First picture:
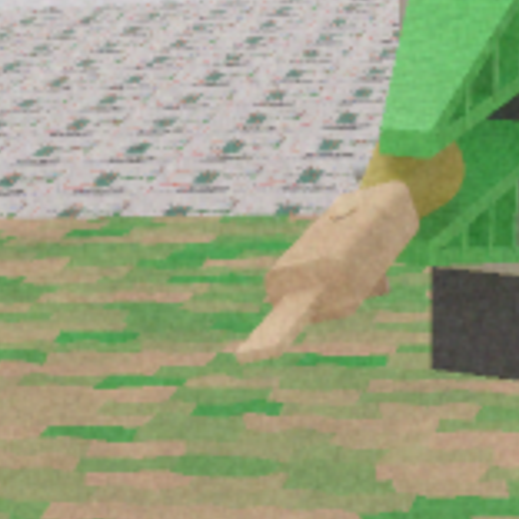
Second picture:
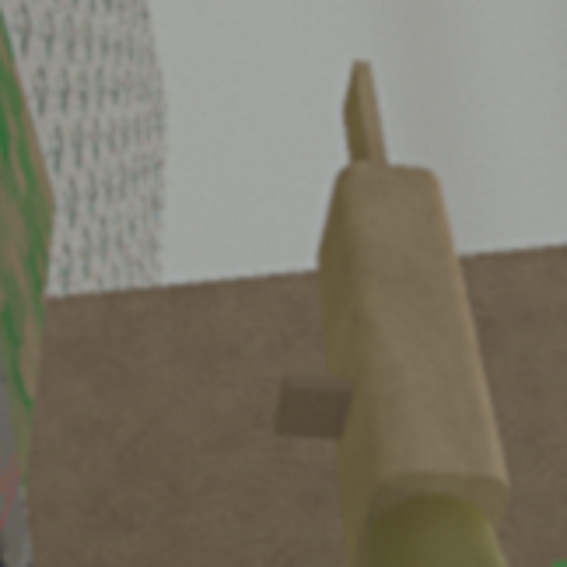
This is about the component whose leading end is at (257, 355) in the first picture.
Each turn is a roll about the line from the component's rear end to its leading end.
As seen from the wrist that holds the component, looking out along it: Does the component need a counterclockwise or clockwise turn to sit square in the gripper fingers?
Counterclockwise
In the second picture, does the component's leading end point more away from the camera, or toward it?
Away
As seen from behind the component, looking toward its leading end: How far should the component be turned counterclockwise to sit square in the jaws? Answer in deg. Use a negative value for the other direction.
19
